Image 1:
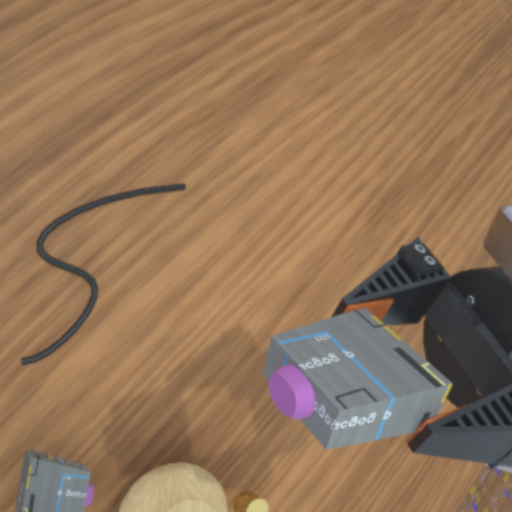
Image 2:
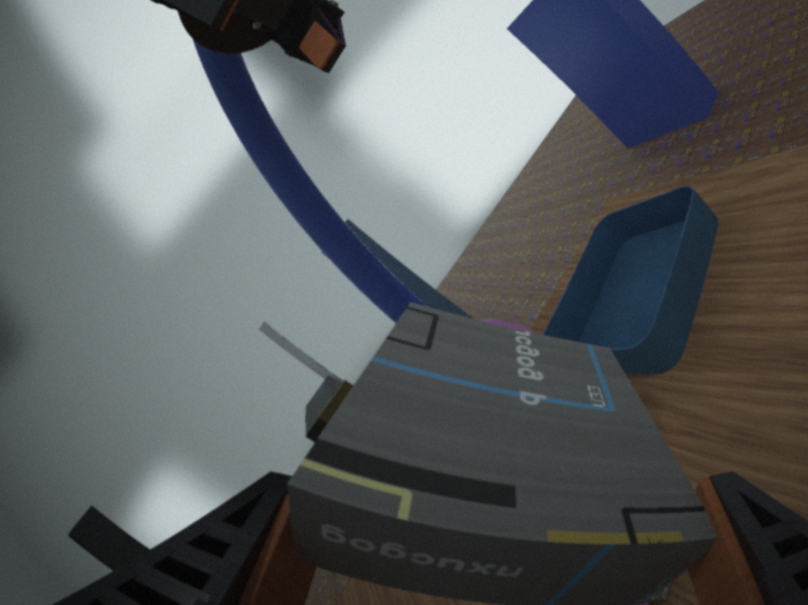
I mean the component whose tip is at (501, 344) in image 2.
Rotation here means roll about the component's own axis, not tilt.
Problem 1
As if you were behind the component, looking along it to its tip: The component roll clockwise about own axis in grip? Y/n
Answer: Yes
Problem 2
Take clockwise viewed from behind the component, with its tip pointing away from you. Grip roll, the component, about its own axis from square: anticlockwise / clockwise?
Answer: Clockwise
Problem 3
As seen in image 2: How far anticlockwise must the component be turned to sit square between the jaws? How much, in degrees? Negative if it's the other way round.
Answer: 16
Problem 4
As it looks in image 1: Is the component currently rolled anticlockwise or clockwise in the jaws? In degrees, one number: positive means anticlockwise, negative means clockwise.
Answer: 16
